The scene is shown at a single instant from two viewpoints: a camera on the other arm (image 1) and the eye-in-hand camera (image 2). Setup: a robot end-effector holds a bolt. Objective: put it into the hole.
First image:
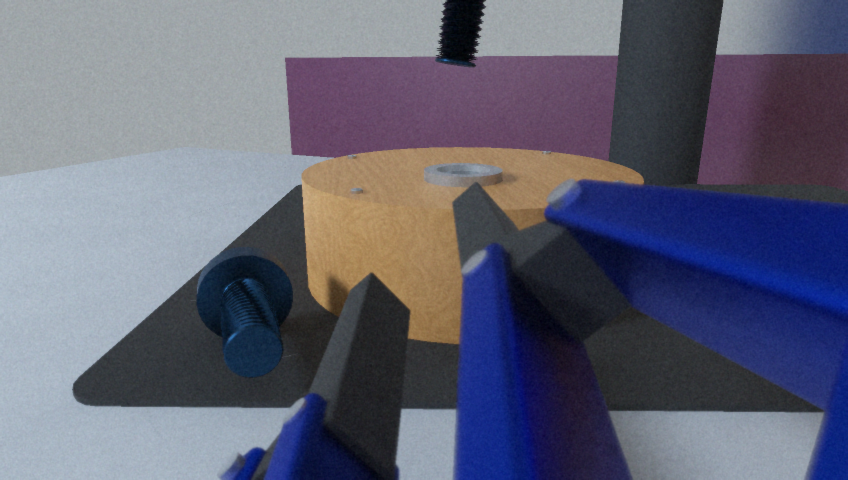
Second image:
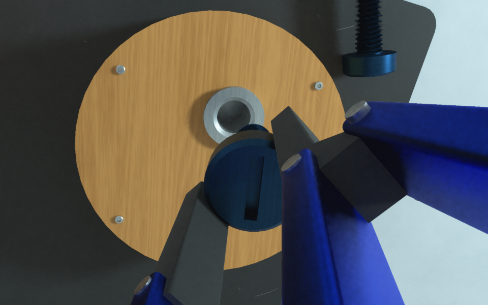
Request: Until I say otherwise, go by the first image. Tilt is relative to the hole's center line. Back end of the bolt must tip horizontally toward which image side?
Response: Left
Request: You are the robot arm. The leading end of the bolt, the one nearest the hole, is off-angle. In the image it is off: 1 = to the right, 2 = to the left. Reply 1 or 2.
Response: 2
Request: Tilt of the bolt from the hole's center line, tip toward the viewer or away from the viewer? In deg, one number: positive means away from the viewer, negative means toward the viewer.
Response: -3
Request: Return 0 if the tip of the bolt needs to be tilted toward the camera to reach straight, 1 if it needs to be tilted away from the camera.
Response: 1
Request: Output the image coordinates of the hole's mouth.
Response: (463, 169)
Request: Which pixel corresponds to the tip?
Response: (455, 64)
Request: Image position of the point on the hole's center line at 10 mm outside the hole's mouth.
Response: (463, 143)
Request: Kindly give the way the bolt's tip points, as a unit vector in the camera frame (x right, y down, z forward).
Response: [-0.14, 0.96, 0.26]
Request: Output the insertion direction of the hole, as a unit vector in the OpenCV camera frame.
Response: [0.00, 0.96, 0.30]
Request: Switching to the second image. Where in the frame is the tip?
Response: (253, 141)
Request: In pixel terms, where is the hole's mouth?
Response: (234, 118)
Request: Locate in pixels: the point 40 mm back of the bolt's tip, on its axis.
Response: (253, 177)
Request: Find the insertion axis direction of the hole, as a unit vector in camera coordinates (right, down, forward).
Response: [-0.13, -0.31, 0.94]
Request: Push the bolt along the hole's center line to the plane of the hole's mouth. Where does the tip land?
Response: (241, 119)
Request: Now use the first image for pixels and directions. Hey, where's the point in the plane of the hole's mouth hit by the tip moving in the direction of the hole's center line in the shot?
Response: (453, 169)
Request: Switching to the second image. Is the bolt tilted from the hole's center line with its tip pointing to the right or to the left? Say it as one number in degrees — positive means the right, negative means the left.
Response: +9
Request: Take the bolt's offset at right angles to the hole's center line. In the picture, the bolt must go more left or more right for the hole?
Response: More left
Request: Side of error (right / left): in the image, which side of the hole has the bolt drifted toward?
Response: Right
